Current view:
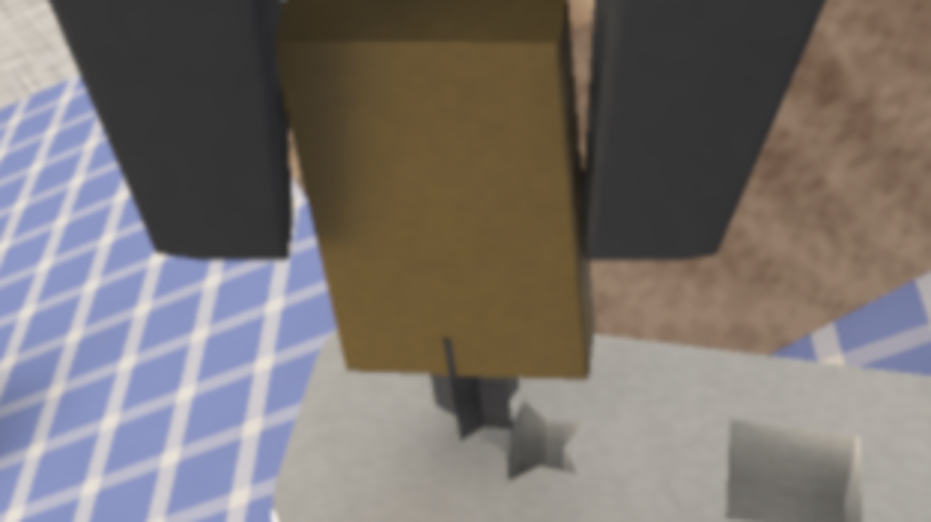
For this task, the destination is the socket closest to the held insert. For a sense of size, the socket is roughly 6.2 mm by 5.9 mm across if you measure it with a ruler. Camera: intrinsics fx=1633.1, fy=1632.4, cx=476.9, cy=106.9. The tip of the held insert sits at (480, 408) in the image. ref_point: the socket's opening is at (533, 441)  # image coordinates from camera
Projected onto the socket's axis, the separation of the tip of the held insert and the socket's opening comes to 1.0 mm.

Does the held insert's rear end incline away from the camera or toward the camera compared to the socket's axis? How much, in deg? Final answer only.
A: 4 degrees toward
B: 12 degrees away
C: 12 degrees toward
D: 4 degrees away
A
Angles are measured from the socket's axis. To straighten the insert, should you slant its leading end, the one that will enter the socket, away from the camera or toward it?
toward
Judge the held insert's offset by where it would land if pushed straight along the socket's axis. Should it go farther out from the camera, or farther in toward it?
Farther in toward the camera, 1.4 mm.
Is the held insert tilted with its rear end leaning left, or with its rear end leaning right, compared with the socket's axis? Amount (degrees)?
7 degrees left
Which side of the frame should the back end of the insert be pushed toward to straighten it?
Right
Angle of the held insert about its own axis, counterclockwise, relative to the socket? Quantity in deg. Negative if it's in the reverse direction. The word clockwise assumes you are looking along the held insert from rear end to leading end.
1
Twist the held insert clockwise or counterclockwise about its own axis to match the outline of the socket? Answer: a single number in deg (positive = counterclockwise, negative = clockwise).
-1
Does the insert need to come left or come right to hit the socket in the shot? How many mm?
Right, 3.1 mm
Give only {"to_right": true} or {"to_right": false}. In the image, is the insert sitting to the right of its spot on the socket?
{"to_right": false}
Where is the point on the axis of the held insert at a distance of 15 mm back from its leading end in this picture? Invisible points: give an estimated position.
(451, 217)
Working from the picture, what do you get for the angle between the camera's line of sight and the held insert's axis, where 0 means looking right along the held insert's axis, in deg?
40
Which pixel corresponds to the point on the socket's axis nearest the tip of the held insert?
(534, 429)
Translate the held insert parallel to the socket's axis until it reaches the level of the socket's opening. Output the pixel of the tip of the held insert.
(480, 421)
